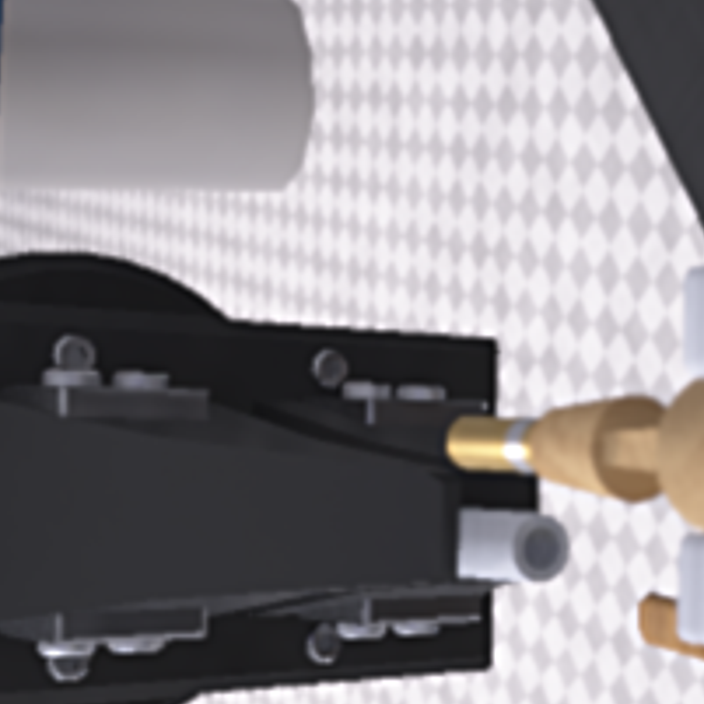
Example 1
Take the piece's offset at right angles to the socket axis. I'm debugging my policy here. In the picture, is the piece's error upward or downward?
Upward
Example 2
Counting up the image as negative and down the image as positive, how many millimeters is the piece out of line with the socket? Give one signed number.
-9.3 mm
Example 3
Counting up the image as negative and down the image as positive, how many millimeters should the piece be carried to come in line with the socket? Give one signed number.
+9.3 mm
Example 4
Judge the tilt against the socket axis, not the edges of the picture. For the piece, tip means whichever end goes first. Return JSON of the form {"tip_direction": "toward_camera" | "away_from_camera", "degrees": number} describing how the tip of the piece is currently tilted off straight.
{"tip_direction": "away_from_camera", "degrees": 3.2}
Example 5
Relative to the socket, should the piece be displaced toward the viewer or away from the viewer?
Away from the viewer
